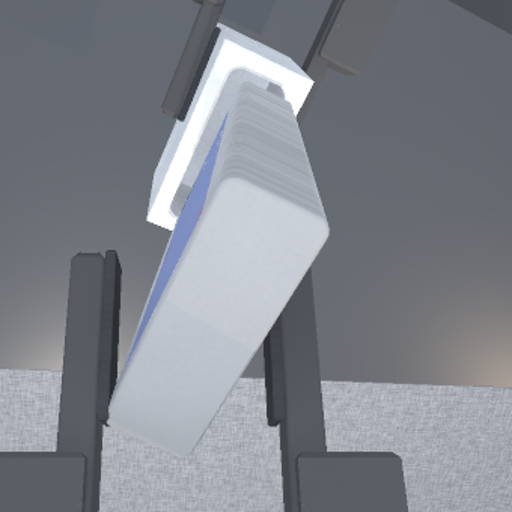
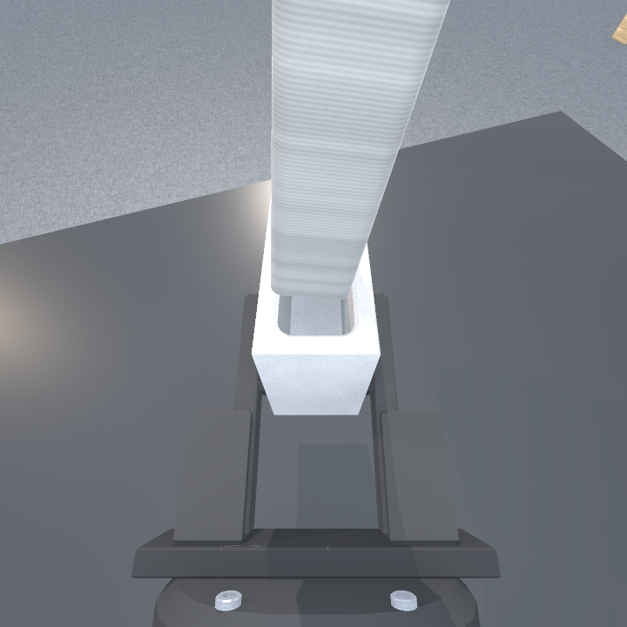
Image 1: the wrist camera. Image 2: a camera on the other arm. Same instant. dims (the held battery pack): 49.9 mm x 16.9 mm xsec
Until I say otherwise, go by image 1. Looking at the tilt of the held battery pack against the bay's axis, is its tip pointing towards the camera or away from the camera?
away
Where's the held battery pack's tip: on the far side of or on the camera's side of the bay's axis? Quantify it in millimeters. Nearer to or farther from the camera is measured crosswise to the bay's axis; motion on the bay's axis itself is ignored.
far side, 1 mm
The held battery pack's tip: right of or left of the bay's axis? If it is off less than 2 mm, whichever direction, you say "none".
none
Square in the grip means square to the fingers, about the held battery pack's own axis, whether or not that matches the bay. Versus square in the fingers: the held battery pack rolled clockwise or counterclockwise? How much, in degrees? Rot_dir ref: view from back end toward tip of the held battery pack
clockwise, 25°
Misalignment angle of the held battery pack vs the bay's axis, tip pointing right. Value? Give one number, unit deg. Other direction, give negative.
5
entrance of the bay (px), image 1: (225, 155)
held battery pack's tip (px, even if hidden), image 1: (230, 169)
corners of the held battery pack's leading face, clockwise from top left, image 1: (243, 80), (293, 105), (219, 246), (175, 225)
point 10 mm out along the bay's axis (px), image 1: (226, 165)
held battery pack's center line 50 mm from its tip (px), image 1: (221, 228)
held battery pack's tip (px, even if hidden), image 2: (311, 218)
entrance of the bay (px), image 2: (316, 253)
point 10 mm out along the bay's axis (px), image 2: (316, 226)
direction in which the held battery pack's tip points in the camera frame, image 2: [-0.12, 0.55, 0.83]
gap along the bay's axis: 13 mm
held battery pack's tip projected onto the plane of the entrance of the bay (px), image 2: (312, 253)
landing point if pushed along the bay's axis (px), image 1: (228, 156)
